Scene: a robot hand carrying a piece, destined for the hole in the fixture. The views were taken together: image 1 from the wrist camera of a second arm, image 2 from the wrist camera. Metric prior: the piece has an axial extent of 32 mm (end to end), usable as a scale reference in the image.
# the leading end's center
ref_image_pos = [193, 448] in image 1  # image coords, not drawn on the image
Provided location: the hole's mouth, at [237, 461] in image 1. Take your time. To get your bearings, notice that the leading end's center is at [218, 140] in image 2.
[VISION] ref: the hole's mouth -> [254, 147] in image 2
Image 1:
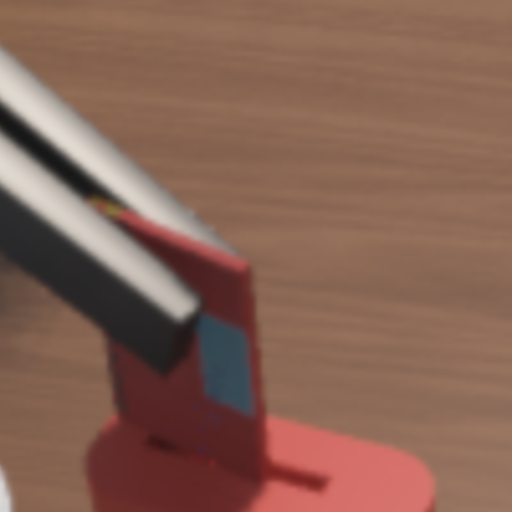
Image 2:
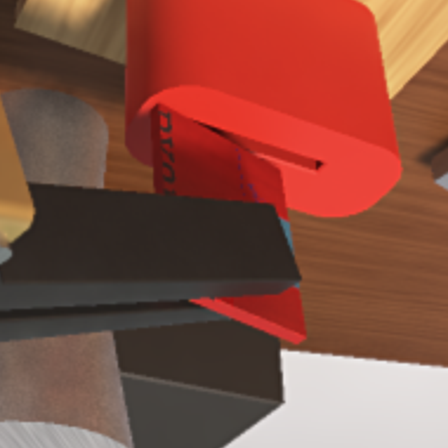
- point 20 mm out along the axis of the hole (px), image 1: [217, 339]
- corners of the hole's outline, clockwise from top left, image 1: [156, 431], [330, 478], [321, 491], [146, 444]
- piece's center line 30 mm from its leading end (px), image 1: [167, 246]
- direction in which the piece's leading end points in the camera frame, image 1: [0.00, 0.68, 0.74]
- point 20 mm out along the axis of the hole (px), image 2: [262, 256]
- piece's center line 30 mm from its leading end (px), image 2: [235, 302]
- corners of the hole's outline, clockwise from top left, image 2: [185, 119], [325, 164], [316, 173], [178, 129]
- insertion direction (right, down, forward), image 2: [-0.10, -0.84, 0.53]
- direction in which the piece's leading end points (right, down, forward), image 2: [-0.14, -0.79, 0.59]
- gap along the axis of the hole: 1 mm
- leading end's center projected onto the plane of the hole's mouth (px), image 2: [218, 137]
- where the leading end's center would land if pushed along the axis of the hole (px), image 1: [193, 451]
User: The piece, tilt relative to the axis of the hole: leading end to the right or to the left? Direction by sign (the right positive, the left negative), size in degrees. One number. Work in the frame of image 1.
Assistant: -3
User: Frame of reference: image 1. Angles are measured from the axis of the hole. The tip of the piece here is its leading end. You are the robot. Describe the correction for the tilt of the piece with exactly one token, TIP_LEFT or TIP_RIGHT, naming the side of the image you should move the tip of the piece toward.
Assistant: TIP_RIGHT
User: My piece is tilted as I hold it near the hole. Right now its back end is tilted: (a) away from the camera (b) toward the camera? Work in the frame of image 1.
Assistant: a
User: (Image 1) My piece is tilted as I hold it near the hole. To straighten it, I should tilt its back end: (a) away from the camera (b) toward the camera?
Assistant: b
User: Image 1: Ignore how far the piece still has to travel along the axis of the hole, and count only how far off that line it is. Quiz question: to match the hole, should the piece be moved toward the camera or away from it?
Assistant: Toward it
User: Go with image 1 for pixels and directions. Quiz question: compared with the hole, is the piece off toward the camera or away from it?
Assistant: Away from it
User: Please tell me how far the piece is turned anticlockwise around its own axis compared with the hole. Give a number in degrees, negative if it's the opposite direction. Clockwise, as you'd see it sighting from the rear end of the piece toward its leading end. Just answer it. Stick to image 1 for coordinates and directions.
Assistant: -13
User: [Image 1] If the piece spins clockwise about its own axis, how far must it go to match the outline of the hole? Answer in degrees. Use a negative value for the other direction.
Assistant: -13
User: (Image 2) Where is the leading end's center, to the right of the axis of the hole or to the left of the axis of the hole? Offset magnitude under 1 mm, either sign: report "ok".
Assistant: left
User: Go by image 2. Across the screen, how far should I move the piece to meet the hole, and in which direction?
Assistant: 5 mm to the right
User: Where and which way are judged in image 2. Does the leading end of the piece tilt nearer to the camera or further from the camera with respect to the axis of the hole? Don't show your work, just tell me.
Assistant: further
